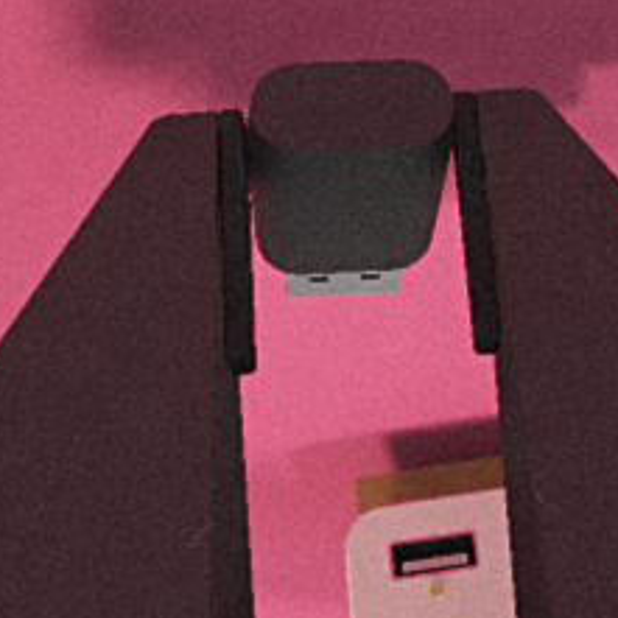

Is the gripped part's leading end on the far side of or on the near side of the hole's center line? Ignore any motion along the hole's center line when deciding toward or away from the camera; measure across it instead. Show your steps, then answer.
Tip at (342, 276), hole at (433, 555)
Gap along the axis ≈ 77.1 mm
Pushed straight in, it lands at (429, 528)
Its miss has a component of 26.5 px to the far side
Scale that way ≈ 6.56 px/mm
Offset = 26.5 / 6.56 = 4.0 mm
Answer: far side

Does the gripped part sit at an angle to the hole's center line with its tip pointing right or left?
left

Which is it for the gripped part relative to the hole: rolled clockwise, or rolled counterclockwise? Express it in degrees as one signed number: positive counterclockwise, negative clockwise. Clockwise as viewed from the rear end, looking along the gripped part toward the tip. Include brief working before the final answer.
Across its tip, its midline runs from (285, 279) to (398, 273)
Matched to the hole, that would run from (285, 280) to (398, 271)
So it's rolled about 2° clockwise
Answer: -2

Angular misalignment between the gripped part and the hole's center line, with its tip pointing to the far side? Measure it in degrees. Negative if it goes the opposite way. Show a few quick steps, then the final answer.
Tip at (342, 276)
30 mm back along its center line: (349, 158)
If it were straight, that would be at (284, 110)
The difference has a component of 59.9 px to the near side
At about 9.09 px/mm, that's 59.9 / 9.09 = 6.6 mm
Its rear end leans asin(6.6 / 30) = 13° that way, so its tip points to the far side
Answer: +13

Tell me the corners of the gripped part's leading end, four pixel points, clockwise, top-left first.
(284, 259), (397, 253), (400, 293), (286, 299)

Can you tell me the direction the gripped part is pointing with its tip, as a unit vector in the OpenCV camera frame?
[-0.08, 0.45, 0.89]
